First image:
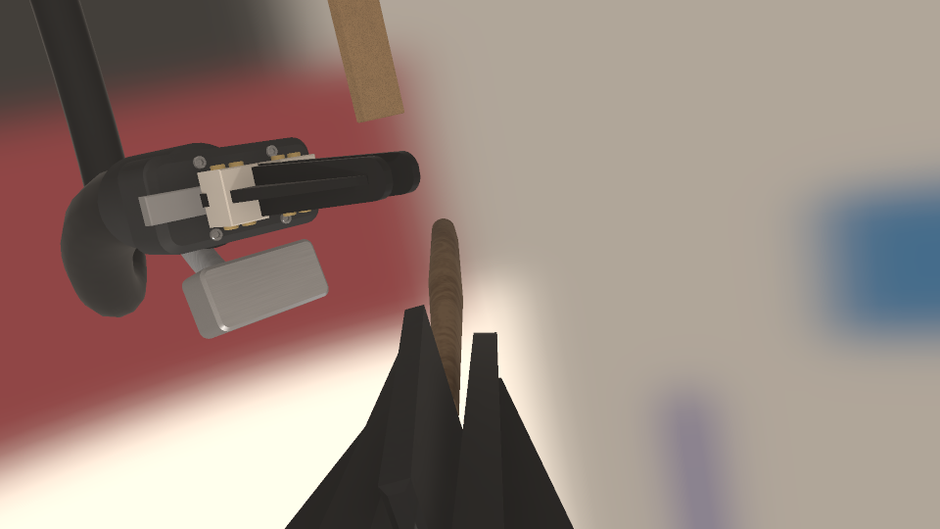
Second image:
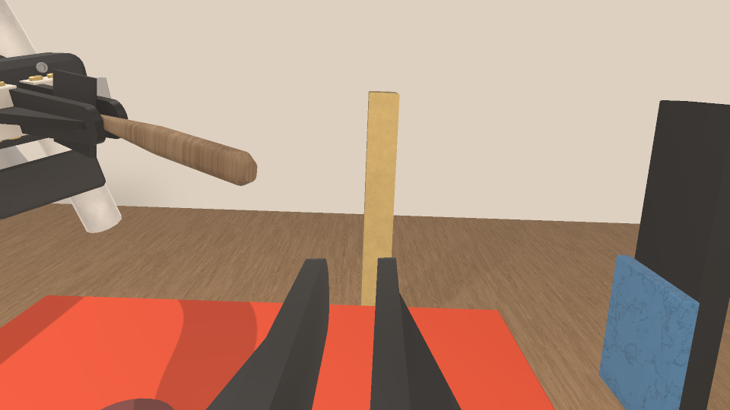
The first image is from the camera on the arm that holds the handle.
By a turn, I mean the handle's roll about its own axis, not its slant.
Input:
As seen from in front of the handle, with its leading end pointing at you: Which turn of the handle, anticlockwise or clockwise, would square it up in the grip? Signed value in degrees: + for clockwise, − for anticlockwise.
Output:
-13.8
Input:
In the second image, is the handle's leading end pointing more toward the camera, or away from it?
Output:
toward
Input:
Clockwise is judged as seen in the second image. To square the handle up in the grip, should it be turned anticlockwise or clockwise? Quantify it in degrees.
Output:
anticlockwise, 13.8°
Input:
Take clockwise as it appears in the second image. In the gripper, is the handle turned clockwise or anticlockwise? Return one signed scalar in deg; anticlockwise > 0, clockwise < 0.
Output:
-13.8
